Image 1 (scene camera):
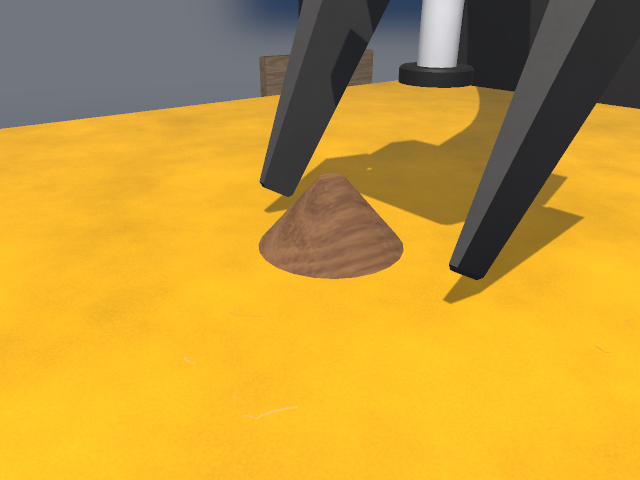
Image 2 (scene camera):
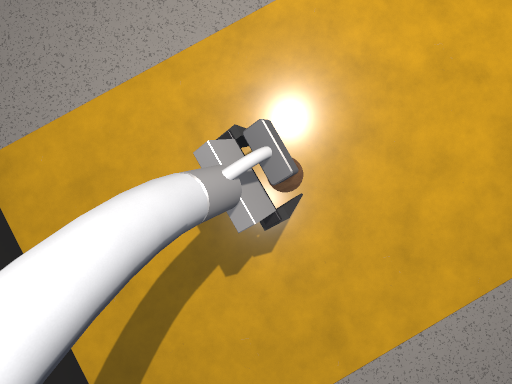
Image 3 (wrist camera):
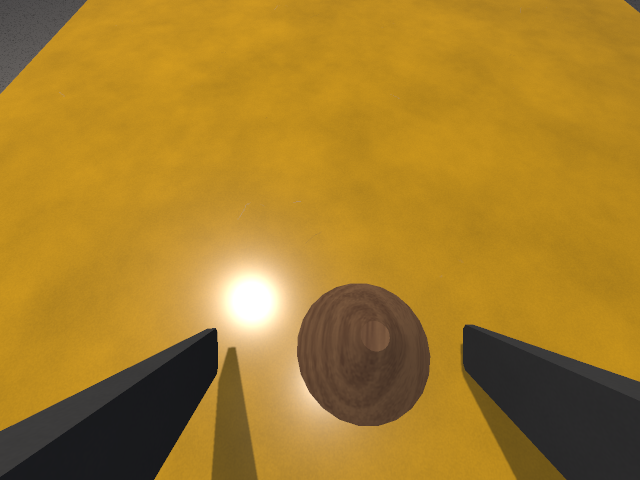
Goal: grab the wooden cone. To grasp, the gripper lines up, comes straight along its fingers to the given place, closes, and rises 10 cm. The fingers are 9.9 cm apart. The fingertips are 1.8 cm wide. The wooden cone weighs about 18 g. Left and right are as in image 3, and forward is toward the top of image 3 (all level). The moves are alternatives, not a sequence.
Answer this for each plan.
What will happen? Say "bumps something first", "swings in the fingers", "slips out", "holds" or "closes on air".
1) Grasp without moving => slips out
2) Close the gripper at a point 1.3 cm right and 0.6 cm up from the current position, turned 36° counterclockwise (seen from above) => slips out
